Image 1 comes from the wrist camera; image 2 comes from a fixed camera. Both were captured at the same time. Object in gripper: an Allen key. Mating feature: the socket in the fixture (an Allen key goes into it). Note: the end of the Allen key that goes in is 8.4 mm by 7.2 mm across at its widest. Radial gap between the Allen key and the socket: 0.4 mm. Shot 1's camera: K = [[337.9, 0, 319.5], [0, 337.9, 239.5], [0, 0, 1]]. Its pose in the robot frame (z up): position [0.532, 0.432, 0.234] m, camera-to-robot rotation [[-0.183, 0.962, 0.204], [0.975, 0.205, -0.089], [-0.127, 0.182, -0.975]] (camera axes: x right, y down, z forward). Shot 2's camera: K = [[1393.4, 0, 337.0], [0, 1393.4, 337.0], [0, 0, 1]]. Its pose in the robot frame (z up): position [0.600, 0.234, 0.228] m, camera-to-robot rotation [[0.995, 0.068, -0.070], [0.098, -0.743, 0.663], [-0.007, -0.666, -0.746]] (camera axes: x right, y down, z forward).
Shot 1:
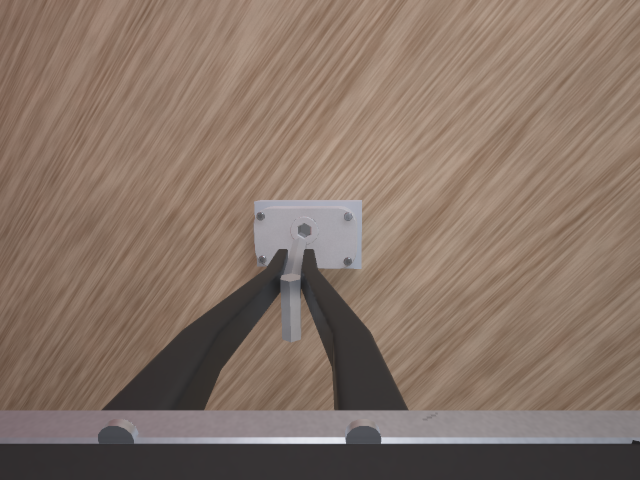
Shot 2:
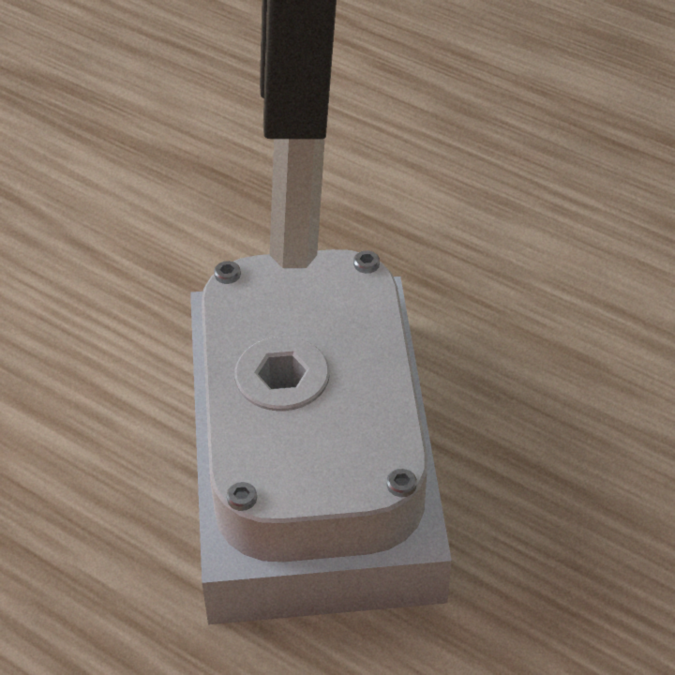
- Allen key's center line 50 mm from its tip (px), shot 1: [292, 278]

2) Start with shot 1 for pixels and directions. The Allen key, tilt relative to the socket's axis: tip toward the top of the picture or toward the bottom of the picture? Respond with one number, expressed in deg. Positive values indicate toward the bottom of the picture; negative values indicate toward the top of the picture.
-5

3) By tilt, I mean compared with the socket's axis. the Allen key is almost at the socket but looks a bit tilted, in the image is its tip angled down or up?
its tip is angled up.
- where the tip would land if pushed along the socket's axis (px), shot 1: [307, 235]

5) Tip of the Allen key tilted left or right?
Left

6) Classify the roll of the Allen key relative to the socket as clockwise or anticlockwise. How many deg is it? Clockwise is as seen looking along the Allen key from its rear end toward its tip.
clockwise, 1°

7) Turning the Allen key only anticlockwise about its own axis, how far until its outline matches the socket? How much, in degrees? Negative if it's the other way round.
1
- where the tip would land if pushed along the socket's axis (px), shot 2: [297, 359]
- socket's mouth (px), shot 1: [304, 230]
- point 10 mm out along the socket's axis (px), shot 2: [280, 334]
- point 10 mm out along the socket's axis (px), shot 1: [301, 233]
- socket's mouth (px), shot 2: [282, 370]
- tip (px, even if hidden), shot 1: [299, 244]
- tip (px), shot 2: [293, 257]
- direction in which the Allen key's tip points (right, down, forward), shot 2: [-0.06, 0.76, 0.65]

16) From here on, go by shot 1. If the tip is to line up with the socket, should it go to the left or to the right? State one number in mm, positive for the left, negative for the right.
2

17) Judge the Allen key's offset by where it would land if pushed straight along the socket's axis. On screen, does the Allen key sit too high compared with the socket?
No

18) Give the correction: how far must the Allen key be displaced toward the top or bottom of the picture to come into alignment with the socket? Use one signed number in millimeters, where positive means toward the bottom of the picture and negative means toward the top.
-3 mm
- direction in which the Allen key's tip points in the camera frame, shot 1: [0.00, -0.26, 0.96]

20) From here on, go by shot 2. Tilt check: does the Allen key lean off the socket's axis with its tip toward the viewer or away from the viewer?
toward
